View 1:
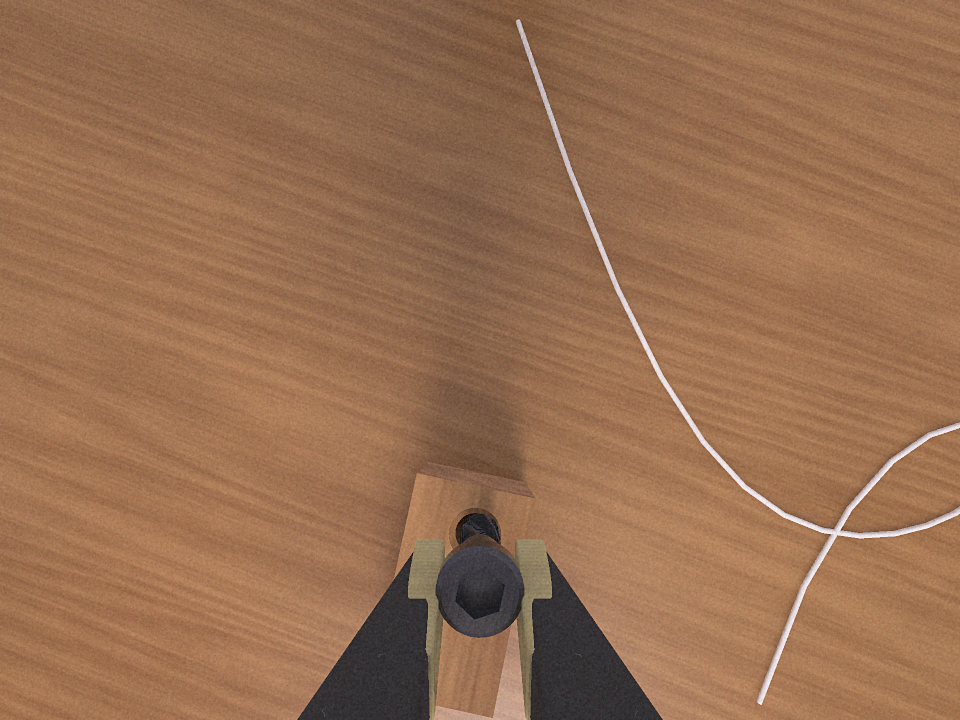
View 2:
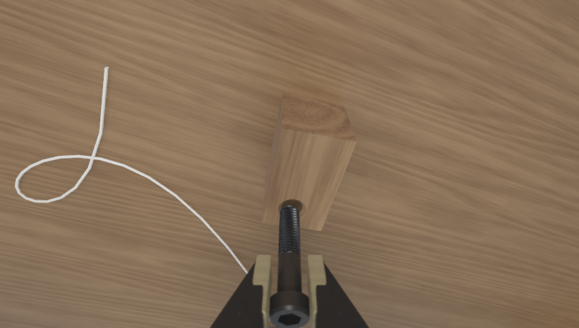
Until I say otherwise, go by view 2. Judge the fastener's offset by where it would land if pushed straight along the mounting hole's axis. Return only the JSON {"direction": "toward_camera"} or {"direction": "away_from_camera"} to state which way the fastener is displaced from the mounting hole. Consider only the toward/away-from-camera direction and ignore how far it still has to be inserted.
{"direction": "away_from_camera"}
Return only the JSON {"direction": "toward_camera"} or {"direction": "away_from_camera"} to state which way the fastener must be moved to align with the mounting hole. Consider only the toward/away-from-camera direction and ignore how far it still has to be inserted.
{"direction": "toward_camera"}
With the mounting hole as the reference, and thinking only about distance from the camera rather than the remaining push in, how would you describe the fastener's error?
Further from the camera than the target
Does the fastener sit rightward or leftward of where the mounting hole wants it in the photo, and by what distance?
Leftward, 2 mm
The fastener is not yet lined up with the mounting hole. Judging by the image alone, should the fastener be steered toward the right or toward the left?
Toward the right
